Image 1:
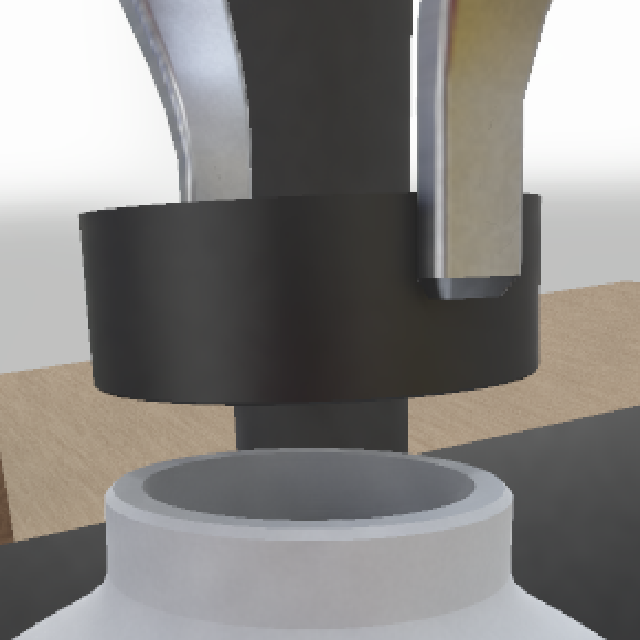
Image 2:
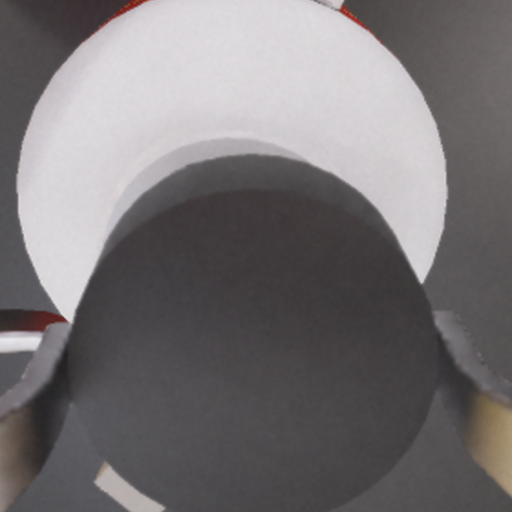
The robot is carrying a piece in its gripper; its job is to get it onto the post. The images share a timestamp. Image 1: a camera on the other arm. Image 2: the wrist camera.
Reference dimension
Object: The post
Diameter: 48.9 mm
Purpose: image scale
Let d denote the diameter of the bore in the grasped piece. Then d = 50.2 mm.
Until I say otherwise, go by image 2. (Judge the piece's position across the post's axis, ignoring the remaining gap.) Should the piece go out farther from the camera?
No
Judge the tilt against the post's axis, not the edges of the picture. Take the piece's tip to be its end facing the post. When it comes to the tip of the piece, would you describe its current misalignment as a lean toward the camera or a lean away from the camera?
Away
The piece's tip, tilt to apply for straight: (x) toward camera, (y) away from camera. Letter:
x
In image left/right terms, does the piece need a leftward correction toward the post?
Yes
